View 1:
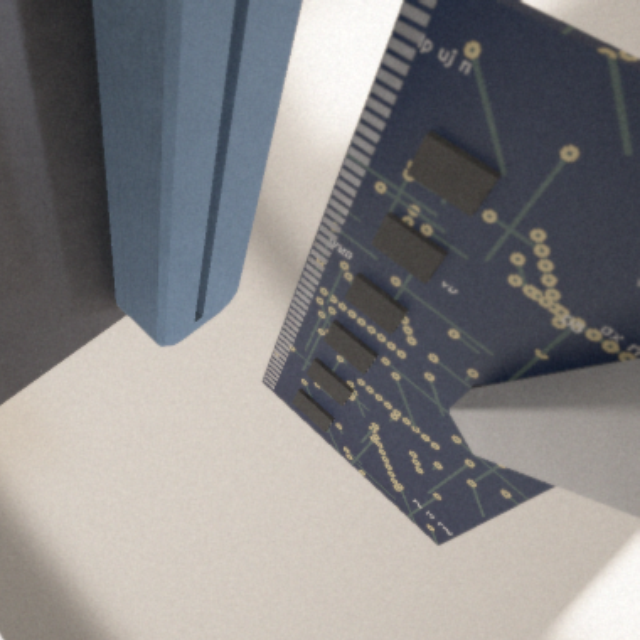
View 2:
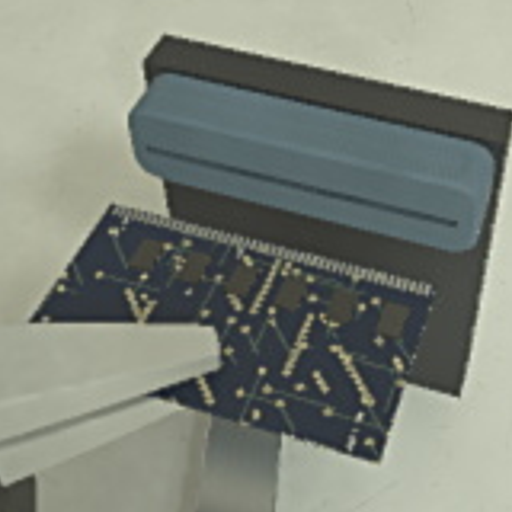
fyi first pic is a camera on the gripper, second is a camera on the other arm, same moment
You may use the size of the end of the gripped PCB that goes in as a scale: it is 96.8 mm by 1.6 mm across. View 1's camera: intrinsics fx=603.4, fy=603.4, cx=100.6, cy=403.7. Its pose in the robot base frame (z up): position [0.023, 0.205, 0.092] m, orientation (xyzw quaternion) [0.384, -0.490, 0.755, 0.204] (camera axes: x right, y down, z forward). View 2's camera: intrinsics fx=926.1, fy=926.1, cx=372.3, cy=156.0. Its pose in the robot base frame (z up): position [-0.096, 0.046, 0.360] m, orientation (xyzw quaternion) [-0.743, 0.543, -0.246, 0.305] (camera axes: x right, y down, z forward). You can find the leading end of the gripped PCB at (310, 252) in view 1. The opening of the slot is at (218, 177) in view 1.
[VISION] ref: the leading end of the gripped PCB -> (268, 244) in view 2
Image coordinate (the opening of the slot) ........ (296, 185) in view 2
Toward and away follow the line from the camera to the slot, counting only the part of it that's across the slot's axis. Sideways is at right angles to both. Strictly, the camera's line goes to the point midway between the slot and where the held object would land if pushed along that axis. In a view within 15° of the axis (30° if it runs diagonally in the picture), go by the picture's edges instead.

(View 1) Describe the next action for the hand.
It's lined up and straight, so push it straight in.
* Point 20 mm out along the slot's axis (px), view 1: (294, 237)
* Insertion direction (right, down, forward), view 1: [-0.62, -0.69, 0.38]
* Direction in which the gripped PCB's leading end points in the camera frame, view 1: [-0.62, -0.69, 0.38]
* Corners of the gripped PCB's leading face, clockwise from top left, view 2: (119, 204), (427, 283), (426, 287), (120, 208)
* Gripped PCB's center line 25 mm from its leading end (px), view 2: (233, 313)
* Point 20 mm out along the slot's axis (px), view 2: (272, 233)
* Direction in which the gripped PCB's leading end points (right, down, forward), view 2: [0.29, -0.66, 0.70]
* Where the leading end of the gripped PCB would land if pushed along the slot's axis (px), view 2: (298, 186)
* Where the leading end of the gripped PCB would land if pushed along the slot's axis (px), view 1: (217, 180)
